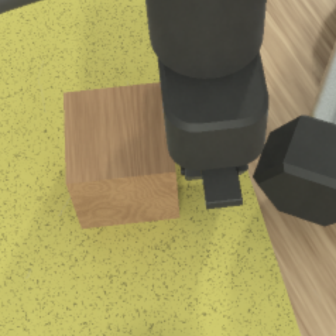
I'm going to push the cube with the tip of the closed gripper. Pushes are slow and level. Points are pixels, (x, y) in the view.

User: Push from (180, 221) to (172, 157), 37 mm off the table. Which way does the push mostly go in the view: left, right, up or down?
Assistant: up

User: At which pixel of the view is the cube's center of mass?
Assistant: (122, 156)

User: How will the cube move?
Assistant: It slides, and turns counterclockwise by about 30° (seen from above).
